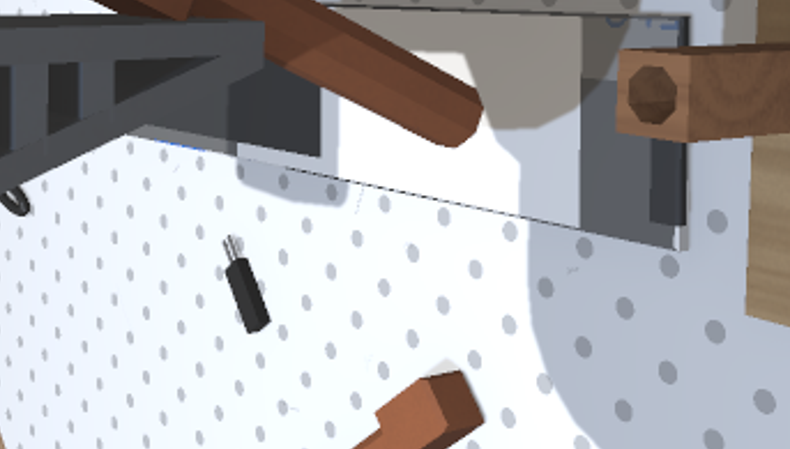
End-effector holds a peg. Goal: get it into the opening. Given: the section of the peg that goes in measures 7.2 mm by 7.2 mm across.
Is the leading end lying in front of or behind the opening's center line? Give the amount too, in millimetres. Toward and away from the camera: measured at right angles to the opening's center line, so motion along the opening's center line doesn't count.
4.2 mm in front

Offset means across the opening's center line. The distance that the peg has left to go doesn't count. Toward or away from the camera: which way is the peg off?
Toward the camera

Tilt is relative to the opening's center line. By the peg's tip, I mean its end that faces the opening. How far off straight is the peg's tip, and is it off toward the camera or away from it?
4°, away from the camera

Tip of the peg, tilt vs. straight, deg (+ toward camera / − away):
-4°

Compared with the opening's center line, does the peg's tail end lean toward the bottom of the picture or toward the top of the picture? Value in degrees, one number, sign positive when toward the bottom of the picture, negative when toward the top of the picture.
-23

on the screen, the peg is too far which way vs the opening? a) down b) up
a

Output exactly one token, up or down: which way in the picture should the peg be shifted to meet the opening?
up

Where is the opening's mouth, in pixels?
(651, 94)

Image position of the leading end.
(456, 117)

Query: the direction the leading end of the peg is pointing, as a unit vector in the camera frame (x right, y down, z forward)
[0.77, 0.39, 0.51]

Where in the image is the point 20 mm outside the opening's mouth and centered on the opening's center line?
(545, 102)

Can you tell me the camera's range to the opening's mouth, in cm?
18.7 cm

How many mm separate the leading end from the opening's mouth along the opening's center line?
39.0 mm

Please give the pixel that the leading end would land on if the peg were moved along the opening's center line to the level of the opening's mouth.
(679, 100)

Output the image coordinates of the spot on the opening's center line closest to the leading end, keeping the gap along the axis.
(430, 110)
